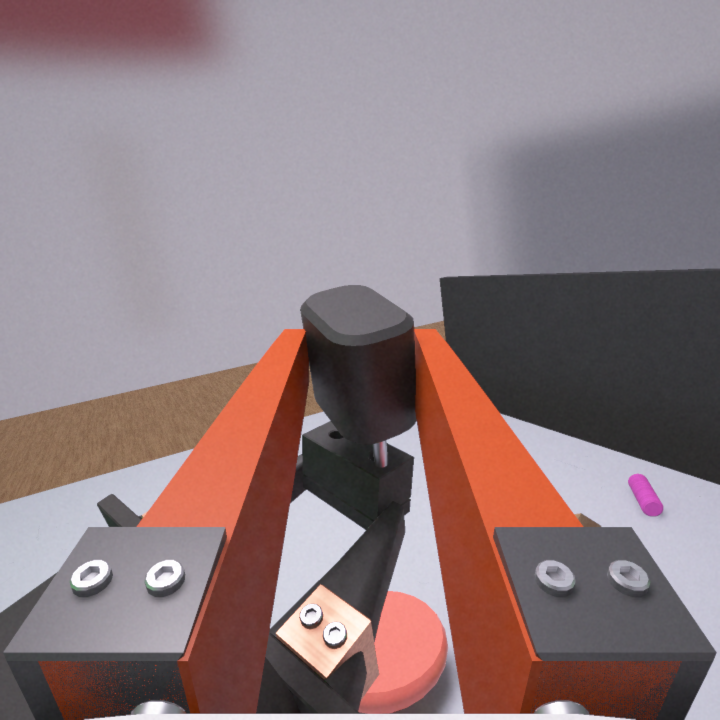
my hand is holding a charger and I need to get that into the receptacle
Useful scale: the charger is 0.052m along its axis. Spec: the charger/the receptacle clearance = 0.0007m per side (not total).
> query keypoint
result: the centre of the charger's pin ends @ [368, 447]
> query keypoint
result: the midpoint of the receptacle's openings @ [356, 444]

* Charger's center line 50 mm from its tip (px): [354, 312]
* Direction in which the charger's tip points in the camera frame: [0.09, 0.86, 0.50]
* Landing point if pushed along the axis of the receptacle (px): [367, 450]
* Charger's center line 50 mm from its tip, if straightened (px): [373, 304]
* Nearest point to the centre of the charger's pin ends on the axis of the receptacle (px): [356, 441]
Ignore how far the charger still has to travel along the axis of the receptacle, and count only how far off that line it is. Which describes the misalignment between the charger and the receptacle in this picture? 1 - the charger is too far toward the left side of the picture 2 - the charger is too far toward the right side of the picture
2
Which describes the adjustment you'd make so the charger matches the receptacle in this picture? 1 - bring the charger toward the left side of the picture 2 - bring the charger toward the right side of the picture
1
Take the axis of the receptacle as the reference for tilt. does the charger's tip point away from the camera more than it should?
yes
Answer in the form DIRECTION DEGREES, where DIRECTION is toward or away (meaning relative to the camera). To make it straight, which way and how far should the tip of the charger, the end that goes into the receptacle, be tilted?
toward 7
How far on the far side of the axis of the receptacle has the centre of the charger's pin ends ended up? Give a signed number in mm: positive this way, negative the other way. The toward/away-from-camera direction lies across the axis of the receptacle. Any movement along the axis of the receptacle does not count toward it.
-3.4
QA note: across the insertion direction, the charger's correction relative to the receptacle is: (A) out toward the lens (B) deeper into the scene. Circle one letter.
B
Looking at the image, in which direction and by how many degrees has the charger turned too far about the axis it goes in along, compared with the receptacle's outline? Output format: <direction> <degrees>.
clockwise 21
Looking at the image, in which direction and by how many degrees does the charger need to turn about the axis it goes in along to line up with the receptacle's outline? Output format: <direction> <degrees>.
counterclockwise 21
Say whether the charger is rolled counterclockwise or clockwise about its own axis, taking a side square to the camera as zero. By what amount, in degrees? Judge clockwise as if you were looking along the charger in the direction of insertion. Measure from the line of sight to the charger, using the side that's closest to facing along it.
Counterclockwise, 23 degrees
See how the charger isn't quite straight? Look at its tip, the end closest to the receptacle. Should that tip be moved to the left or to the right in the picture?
Left
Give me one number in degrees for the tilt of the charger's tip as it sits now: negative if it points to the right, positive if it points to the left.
-6°
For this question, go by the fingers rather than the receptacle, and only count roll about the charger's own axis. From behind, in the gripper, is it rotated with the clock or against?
against
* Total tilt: 10 degrees
